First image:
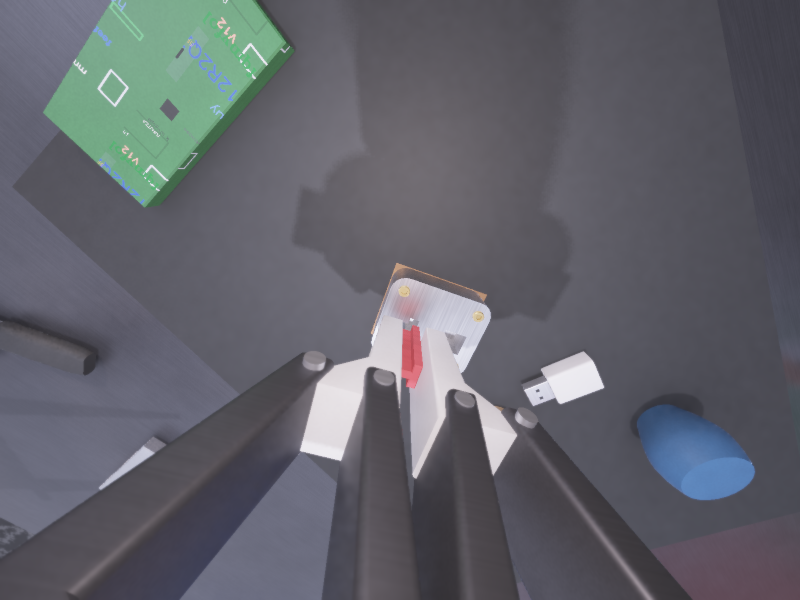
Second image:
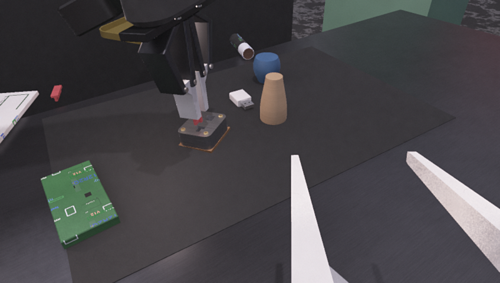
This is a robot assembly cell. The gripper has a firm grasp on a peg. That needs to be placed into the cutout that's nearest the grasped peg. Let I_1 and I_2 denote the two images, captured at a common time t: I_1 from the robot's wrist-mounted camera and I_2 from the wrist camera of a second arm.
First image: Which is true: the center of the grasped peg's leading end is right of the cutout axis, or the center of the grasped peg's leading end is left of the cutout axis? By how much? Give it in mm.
Right, 0.5 mm

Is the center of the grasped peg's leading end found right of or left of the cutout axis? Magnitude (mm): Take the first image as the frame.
Right, 0.5 mm

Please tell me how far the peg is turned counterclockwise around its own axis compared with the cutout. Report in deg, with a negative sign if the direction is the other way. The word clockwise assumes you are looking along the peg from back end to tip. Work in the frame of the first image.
2.3

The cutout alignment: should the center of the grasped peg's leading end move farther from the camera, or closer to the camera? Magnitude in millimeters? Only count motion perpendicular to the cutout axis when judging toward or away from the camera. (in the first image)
Farther, 1.0 mm

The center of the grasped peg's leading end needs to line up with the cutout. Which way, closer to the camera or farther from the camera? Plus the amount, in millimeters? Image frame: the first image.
Farther, 1.0 mm
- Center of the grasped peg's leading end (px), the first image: (406, 332)
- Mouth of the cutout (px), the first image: (404, 327)
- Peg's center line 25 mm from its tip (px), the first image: (405, 369)
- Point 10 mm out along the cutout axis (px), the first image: (404, 339)
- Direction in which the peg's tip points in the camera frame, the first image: [0.02, -0.32, 0.95]
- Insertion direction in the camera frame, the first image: [0.01, -0.34, 0.94]
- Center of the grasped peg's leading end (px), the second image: (197, 123)
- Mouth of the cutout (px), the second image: (199, 129)
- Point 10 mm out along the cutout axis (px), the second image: (197, 120)
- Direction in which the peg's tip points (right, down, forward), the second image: [0.10, 0.81, 0.58]
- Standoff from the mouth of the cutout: 6.6 mm
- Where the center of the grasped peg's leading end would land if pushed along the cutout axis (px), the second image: (198, 128)
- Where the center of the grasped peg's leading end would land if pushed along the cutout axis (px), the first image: (406, 325)

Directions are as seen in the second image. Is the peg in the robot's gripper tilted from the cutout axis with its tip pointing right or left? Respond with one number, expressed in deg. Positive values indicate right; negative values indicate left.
0.9
